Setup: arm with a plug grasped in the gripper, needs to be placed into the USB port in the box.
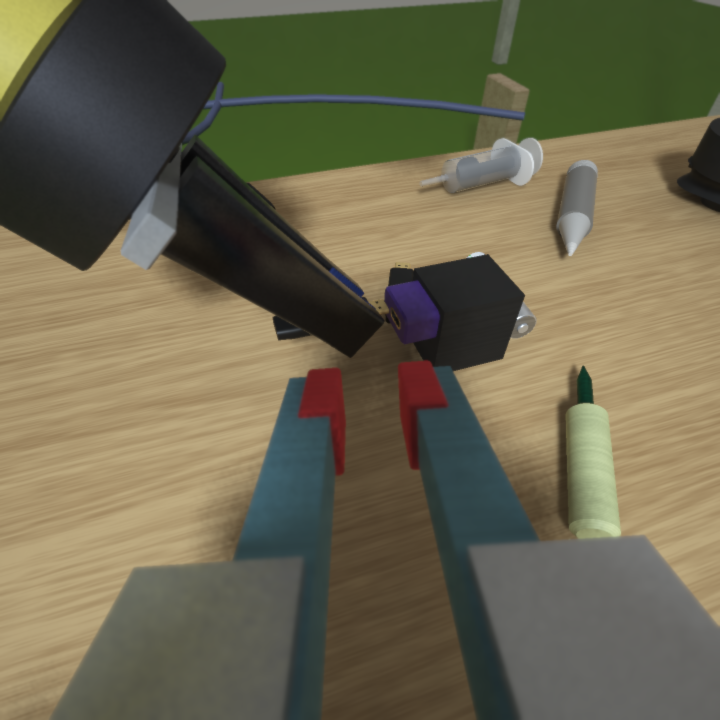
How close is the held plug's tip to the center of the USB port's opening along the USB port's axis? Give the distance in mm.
1.1 mm

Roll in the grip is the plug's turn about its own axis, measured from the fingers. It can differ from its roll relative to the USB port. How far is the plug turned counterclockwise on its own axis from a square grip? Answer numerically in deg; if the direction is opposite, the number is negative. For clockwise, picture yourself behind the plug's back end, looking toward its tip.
-9

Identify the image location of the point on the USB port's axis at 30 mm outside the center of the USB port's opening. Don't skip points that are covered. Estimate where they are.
x=321, y=334

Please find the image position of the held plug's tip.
x=386, y=305

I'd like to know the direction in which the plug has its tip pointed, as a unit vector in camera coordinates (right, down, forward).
[0.95, -0.22, 0.21]

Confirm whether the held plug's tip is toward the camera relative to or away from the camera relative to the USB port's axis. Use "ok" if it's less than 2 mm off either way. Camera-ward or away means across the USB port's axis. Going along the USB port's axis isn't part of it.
away

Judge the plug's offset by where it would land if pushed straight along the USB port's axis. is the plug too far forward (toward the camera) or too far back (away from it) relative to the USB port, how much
too far back, 5.4 mm

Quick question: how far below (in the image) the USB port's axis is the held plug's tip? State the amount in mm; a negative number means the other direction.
-5.5

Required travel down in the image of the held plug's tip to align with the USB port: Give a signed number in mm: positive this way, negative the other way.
5.5

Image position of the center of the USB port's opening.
x=395, y=318

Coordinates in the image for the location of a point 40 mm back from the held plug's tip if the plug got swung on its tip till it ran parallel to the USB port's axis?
x=288, y=326
